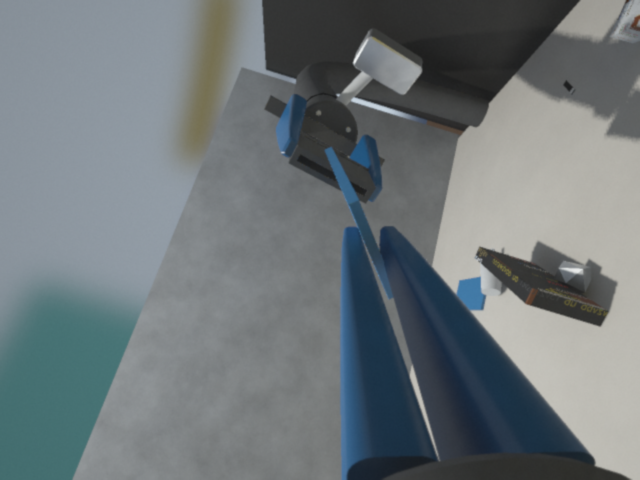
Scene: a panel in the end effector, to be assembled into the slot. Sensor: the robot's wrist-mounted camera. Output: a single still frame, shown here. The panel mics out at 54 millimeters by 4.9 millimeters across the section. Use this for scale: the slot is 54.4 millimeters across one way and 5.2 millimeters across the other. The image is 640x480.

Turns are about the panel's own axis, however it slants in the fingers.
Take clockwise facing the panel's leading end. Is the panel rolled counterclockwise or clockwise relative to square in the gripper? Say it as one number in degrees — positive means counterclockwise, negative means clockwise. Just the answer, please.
-23

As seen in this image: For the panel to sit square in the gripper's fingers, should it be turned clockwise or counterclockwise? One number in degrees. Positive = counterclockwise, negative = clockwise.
-23

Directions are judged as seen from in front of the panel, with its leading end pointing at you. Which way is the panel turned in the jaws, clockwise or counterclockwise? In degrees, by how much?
Clockwise, 23 degrees
